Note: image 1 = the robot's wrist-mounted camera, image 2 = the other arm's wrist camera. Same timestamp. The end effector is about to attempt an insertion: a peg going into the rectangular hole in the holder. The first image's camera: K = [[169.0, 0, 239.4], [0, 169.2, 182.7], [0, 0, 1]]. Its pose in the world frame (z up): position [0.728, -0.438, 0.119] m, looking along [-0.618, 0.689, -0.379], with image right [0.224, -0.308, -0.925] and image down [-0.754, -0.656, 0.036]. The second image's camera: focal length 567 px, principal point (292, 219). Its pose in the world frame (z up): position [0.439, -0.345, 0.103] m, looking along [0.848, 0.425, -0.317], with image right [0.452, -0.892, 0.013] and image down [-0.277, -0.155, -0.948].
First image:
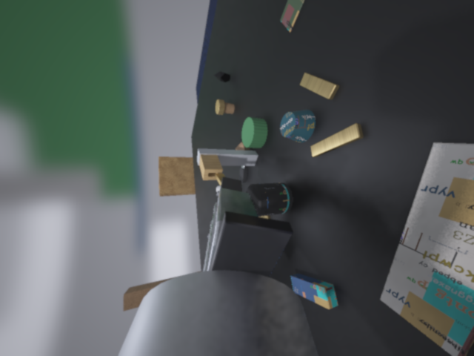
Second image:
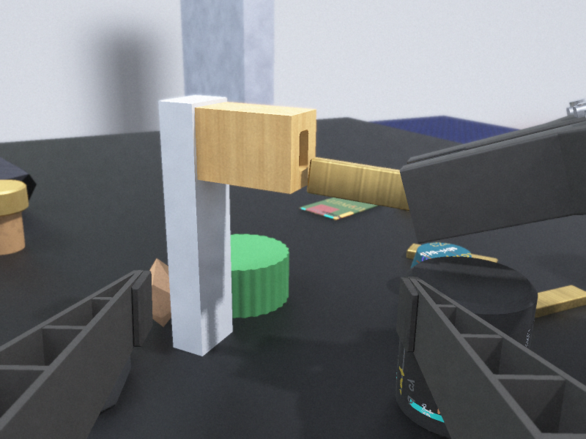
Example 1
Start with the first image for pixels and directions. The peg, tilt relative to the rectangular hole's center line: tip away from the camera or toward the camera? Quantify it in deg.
Away, 7°
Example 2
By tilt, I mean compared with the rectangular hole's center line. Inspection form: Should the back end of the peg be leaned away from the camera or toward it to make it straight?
The back end should be leaned 7° away from the camera.
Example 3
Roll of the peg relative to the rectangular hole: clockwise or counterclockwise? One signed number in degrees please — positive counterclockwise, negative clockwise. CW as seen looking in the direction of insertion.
-4
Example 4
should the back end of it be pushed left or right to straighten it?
left
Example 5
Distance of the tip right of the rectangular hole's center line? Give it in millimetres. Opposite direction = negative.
+7.4
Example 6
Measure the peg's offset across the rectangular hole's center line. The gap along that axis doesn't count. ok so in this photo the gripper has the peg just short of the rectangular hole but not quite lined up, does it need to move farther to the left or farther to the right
farther to the left
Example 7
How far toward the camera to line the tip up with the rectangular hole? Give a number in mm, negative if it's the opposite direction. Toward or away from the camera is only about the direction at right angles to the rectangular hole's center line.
+2.0
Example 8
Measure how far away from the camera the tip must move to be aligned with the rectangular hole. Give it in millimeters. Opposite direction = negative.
-2.0
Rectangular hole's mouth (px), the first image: (212, 174)
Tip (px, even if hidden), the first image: (219, 175)
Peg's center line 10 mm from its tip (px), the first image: (221, 178)
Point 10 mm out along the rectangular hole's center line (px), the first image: (214, 179)
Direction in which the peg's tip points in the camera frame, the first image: [-0.40, -0.53, 0.75]
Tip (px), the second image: (310, 174)
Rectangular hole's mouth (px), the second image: (303, 150)
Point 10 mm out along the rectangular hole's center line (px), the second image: (333, 154)
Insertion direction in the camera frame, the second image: [-0.89, -0.15, 0.43]
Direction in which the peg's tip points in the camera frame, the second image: [-0.95, -0.18, 0.27]
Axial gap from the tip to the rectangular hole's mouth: 1.9 mm
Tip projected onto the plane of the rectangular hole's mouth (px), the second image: (304, 174)
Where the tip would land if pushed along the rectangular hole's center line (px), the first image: (218, 174)
